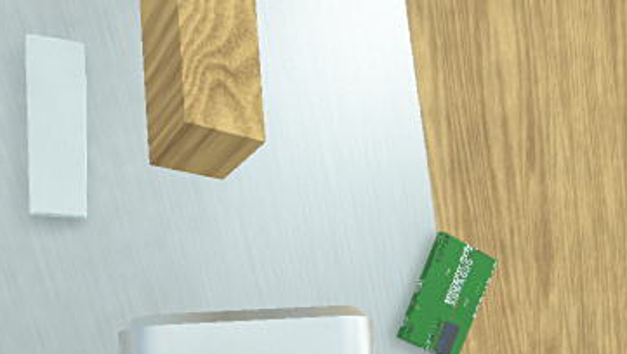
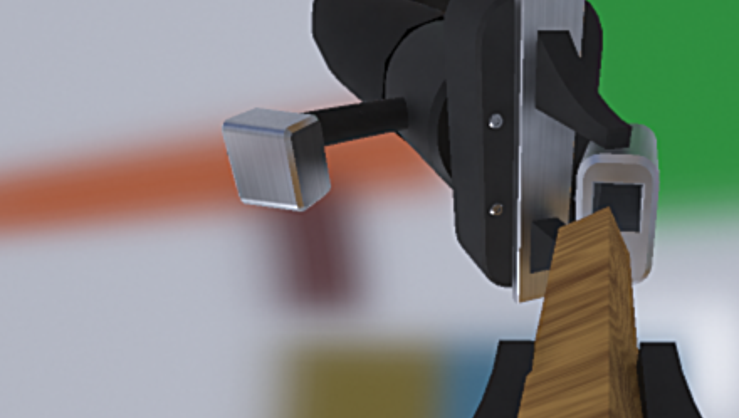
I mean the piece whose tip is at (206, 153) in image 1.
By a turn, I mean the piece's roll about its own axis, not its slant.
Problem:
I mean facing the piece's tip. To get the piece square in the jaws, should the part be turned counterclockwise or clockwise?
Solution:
Counterclockwise
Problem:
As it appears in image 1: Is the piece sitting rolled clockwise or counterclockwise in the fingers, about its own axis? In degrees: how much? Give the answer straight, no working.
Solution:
Clockwise, 26°
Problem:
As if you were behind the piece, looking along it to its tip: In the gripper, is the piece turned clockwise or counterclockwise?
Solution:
Counterclockwise
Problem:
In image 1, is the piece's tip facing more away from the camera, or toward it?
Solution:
Toward
